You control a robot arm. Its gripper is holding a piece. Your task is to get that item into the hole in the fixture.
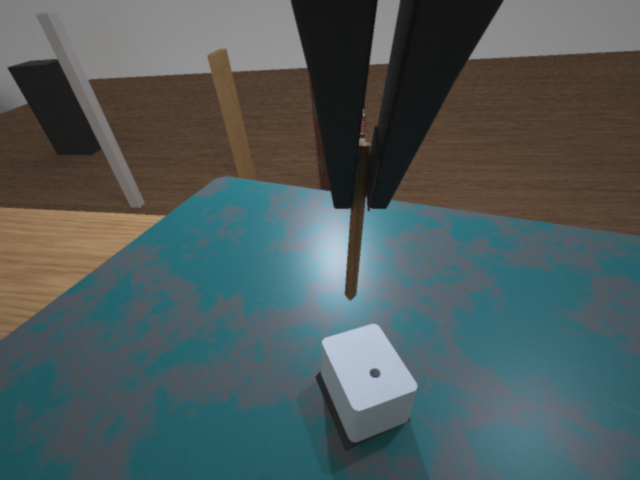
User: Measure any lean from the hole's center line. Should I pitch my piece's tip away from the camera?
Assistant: Yes.
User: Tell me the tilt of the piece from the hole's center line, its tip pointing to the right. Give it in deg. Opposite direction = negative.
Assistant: 0
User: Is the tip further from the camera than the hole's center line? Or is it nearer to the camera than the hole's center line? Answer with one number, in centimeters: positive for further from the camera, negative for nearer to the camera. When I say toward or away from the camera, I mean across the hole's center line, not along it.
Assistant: -0.4
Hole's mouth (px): (375, 373)
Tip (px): (350, 299)
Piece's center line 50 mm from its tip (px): (358, 202)
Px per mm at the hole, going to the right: 1.8
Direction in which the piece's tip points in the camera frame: [-0.02, 0.86, 0.51]
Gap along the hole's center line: 5.8 cm
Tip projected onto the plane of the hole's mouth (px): (344, 373)
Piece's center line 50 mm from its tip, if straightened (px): (356, 207)
